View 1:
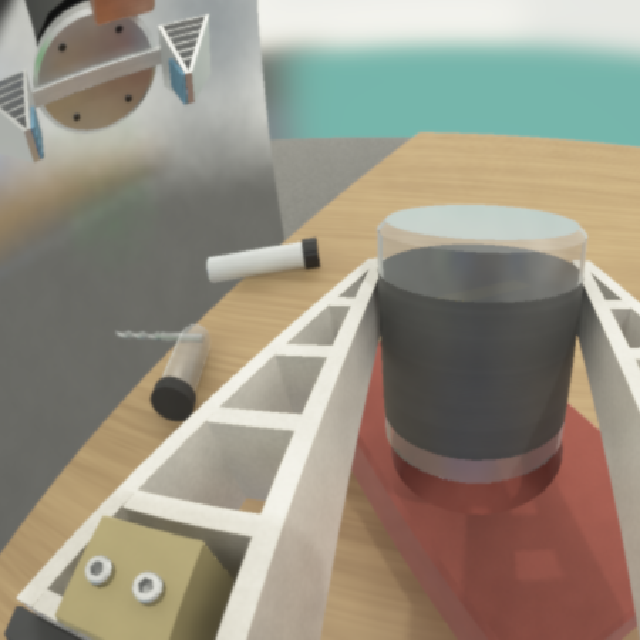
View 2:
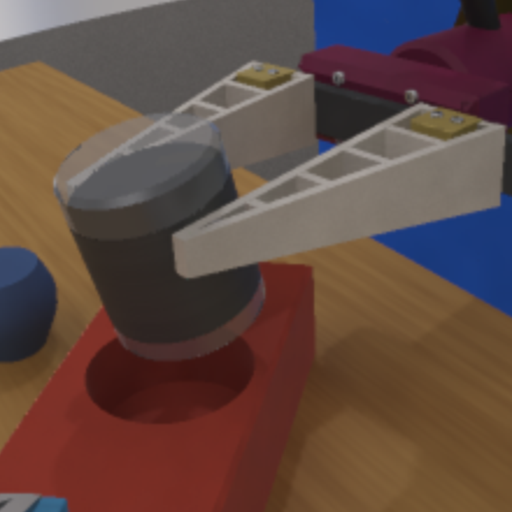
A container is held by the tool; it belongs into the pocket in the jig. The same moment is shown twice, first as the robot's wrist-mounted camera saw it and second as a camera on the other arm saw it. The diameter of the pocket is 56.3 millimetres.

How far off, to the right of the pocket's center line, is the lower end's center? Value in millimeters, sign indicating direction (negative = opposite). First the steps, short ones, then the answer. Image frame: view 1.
Lower end at (474, 429), pocket at (477, 442)
Gap along the axis ≈ 17.9 mm
Pushed straight in, it lands at (473, 468)
Its miss has a component of 3.1 px to the left
Scale that way ≈ 3.15 px/mm
Offset = 3.1 / 3.15 = 1.0 mm
Answer: -1.0
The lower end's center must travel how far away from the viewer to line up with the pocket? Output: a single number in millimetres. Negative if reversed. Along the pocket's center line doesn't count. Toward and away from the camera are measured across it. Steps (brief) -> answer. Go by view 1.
View 1: lower end at (474, 429), pocket at (477, 442)
View 2: lower end at (191, 310), pocket at (169, 368)
Let g be the gap along the axis, d the offset away from view 1's camera, and s the offset to the right in view 1
s ≈ -1.0 mm
In view 1 it looks 3.6 mm out along the axis: 0.66 g + 0.75 d = 3.6
In view 2 it looks 17.2 mm out along the axis: 0.81 g - 0.31 d + 0.5 s = 17.2
Solving: g = 17.7 mm, d = -10.8 mm
Answer: 10.8
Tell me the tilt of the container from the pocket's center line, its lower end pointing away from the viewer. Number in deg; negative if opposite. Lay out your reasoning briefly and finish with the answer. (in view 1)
If it were straight, the container would be seen about 43° from end-on
It's seen about 55° from end-on
Its top leans 55 - 43 = 12° away from the viewer, so its lower end points toward the viewer
Answer: -12
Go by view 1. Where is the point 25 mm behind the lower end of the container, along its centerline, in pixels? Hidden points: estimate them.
(477, 351)
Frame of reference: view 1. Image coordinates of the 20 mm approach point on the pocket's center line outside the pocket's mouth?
(478, 398)
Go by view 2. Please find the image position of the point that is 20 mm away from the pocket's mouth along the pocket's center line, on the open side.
(161, 317)
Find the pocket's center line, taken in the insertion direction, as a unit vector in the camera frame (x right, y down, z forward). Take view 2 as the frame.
[0.06, 0.85, 0.52]
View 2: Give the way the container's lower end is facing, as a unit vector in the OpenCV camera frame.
[0.22, 0.76, 0.61]
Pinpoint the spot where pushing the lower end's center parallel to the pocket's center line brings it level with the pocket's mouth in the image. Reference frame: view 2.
(196, 355)
